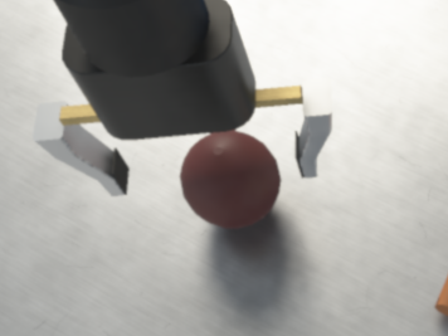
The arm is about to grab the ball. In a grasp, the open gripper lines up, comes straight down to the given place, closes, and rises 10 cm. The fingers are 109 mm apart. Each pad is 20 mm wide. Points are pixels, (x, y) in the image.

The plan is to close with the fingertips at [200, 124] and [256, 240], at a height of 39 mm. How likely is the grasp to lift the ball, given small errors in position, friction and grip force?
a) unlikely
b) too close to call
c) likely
c
